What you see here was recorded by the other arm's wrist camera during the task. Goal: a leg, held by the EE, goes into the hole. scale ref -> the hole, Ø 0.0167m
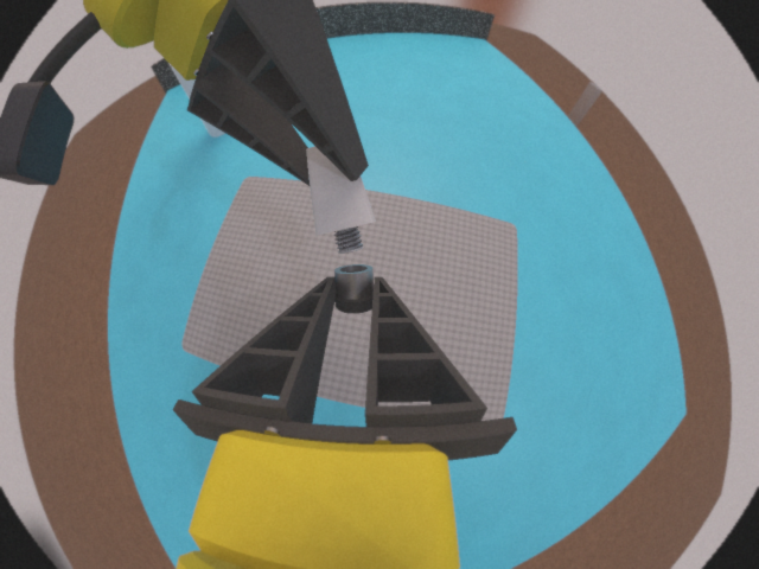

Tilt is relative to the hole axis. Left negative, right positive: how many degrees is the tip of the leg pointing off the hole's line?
9°
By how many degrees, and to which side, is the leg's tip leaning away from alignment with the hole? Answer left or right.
9 degrees, right
